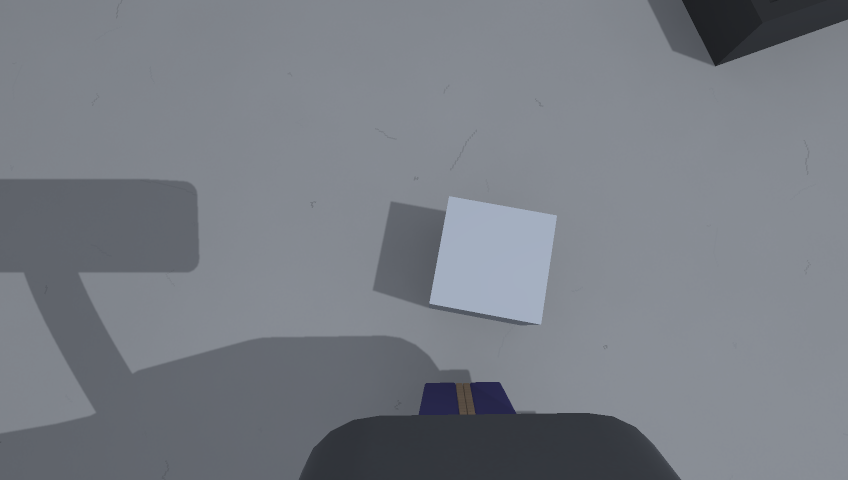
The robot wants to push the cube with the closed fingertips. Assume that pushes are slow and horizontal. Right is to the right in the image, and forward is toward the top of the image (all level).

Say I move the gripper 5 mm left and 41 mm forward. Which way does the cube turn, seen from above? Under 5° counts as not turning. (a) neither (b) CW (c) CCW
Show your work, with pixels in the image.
The push goes from (462, 412) to (444, 280).
In the image, it goes mostly up.
The center of mass is at (487, 265).
The push's line passes left of the center of mass.
Pushing up, left of the center of mass, turns it clockwise.
Answer: b
